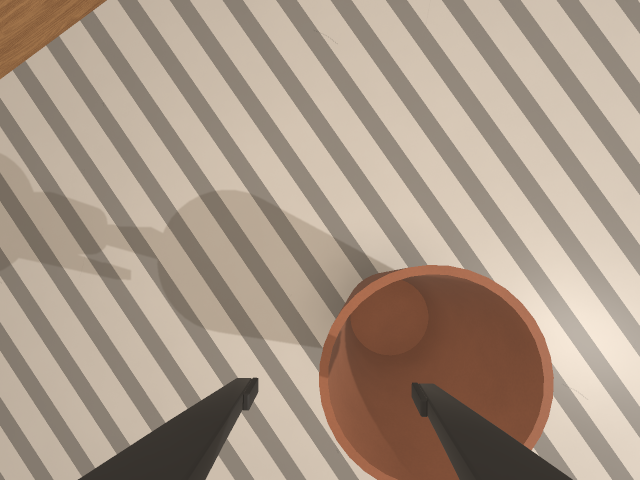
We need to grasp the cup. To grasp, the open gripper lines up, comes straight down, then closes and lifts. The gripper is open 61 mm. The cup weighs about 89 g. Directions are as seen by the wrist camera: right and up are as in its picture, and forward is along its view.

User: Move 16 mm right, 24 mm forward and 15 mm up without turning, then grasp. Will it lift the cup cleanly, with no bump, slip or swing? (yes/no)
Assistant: yes

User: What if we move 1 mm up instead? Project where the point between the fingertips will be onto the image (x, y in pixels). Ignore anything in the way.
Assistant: (334, 385)

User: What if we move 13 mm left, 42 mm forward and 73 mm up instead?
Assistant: (306, 212)

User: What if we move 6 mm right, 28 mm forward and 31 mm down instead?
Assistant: (344, 426)

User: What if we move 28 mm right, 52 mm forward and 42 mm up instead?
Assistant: (381, 271)
